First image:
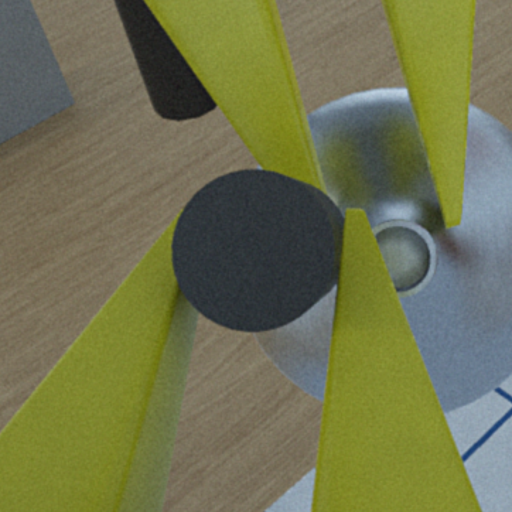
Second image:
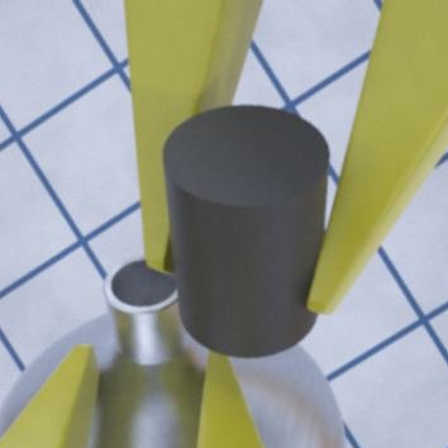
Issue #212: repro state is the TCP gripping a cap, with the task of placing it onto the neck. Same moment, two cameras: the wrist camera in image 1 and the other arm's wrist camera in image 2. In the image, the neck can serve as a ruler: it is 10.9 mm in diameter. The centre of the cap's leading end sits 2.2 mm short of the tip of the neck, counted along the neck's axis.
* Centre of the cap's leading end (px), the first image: (283, 244)
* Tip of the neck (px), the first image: (397, 259)
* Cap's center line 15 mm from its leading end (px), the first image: (265, 248)
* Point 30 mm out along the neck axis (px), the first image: (395, 269)
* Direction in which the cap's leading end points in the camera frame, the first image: [-0.02, 0.05, 1.00]
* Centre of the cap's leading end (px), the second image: (249, 306)
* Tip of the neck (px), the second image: (144, 282)
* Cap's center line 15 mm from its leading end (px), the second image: (247, 214)
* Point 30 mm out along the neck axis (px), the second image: (112, 81)
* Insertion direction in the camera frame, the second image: [-0.02, 0.67, 0.74]
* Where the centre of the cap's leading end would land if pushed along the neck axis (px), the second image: (249, 318)
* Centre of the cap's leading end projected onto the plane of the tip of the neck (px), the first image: (285, 244)
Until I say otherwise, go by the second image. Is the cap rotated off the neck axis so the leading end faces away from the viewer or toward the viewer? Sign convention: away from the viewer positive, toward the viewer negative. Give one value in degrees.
0
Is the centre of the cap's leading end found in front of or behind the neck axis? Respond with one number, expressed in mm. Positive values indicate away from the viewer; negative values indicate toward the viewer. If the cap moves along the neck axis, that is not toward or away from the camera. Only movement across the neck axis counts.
-8
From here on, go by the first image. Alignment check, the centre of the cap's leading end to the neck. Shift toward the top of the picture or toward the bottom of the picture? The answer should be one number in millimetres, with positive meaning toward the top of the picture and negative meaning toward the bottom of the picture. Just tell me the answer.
-2
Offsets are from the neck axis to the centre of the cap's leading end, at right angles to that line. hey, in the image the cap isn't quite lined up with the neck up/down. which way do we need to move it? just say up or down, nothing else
down
